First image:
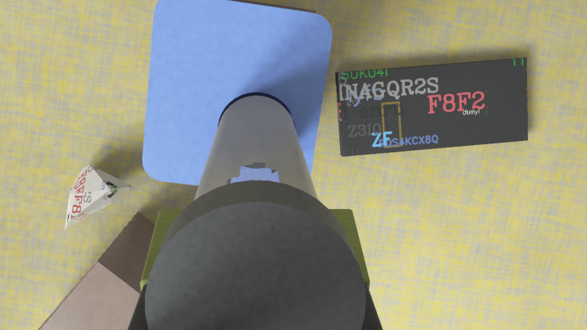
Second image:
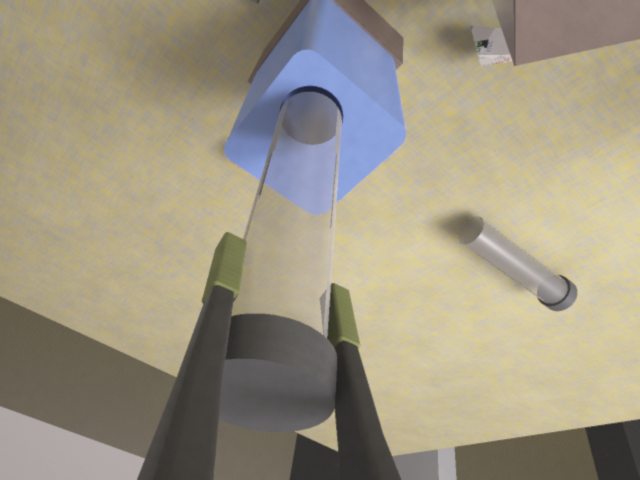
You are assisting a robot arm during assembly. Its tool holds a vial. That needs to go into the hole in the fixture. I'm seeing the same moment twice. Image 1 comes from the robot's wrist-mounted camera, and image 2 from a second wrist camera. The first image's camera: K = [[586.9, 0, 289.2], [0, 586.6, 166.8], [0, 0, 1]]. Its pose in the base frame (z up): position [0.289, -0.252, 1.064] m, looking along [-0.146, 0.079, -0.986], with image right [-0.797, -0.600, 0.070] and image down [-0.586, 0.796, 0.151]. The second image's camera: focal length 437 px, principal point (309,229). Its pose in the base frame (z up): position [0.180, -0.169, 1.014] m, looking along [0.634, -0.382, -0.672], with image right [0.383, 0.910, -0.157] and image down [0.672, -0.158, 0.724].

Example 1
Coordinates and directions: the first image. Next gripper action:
It's lined up and straight, so slide it straight in.
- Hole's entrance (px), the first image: (256,131)
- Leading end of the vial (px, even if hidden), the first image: (256,133)
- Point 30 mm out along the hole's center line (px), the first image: (256,149)
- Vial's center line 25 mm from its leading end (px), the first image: (256,148)
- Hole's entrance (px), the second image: (311,116)
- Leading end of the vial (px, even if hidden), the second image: (310,120)
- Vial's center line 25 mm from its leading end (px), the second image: (305,149)
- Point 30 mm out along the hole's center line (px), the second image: (305,150)
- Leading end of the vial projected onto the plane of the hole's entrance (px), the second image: (311,116)
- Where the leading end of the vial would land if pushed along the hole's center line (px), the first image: (256,131)
